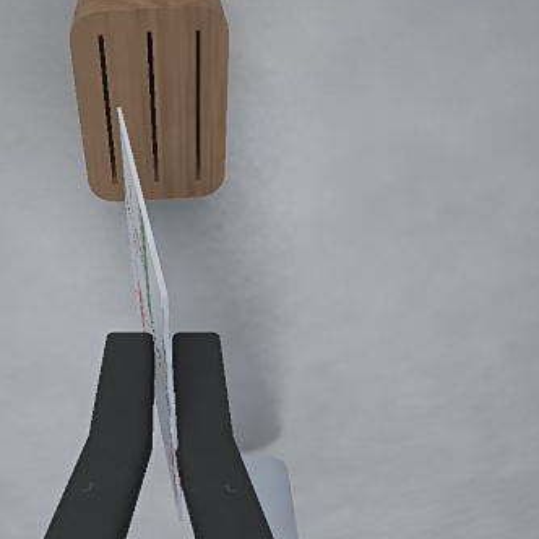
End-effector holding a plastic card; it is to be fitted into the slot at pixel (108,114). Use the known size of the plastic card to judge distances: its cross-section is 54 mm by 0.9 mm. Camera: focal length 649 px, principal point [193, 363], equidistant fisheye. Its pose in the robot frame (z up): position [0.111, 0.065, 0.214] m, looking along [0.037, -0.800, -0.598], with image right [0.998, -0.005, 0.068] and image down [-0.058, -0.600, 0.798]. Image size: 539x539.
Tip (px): [127, 200]
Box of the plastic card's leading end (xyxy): [117, 112, 136, 278]
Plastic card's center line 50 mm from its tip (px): [148, 305]
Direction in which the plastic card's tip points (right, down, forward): [-0.17, -0.64, 0.75]
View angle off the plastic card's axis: 26 degrees
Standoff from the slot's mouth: 34 mm
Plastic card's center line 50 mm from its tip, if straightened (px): [127, 343]
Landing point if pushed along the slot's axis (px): [127, 133]
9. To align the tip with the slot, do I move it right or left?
Left
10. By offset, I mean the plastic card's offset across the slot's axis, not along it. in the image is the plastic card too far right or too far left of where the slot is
too far right
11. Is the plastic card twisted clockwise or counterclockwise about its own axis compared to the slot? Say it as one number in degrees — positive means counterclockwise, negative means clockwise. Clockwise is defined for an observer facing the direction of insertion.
0
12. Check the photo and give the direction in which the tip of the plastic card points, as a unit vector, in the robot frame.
[-0.11, -0.21, -0.97]
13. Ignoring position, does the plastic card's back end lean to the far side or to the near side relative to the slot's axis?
Near side
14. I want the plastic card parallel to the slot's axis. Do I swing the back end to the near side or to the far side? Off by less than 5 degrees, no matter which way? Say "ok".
Far side
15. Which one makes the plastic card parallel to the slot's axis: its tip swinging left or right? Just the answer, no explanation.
Right
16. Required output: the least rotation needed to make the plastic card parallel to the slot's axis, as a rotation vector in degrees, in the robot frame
[12, -6, 0]
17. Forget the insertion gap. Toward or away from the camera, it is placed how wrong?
Too far away from the camera
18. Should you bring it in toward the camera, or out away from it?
In toward the camera
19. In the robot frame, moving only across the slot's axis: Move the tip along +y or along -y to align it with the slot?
+y
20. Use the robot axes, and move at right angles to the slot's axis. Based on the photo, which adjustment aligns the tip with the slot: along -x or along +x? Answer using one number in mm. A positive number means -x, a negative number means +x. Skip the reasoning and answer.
6
